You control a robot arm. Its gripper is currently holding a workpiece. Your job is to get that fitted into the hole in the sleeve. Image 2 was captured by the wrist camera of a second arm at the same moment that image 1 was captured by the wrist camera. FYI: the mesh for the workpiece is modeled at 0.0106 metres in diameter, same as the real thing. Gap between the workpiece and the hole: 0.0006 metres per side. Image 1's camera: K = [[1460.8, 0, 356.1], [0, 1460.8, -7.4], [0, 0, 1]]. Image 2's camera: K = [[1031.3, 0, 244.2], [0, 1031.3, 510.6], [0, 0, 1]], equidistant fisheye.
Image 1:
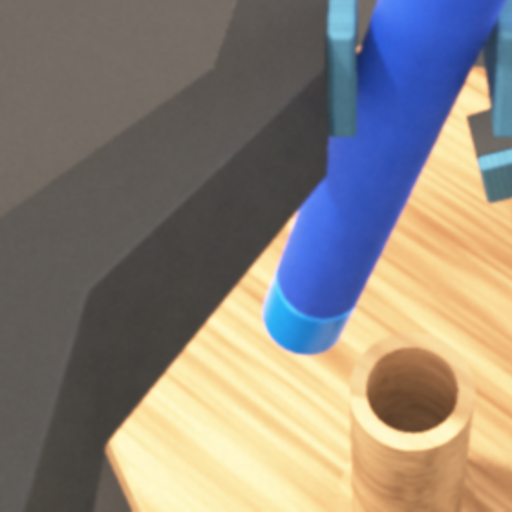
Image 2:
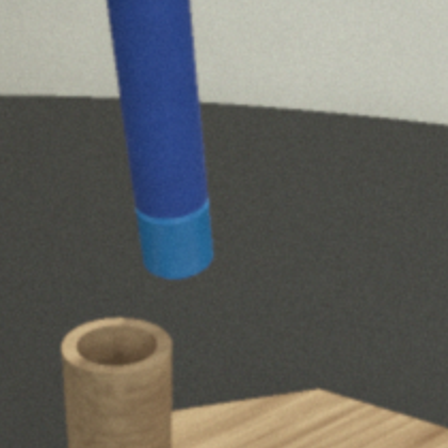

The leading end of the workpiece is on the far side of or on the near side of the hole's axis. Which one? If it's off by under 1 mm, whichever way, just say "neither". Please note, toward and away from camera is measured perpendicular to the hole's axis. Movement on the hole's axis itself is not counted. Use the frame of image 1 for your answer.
Far side
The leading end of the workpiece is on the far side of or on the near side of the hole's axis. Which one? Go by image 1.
Far side
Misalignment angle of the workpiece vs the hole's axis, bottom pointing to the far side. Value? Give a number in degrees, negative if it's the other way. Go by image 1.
3
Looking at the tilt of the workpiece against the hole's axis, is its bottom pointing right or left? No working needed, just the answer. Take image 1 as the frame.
Left
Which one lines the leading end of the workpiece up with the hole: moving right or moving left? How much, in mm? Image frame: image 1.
Right, 13.7 mm
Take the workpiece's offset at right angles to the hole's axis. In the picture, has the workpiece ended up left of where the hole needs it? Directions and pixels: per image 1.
Yes
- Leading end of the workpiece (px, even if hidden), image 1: [302, 319]
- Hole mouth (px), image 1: [412, 389]
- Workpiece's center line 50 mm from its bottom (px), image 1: [394, 106]
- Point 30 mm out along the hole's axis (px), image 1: [417, 269]
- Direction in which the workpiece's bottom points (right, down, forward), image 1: [-0.21, 0.60, 0.77]
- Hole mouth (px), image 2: [116, 344]
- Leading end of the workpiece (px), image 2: [178, 261]
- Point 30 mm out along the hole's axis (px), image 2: [112, 149]
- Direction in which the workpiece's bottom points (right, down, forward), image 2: [0.05, 0.62, 0.78]
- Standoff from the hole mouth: 7.6 mm
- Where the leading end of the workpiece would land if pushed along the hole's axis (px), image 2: [178, 305]
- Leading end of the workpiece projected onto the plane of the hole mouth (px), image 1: [304, 347]
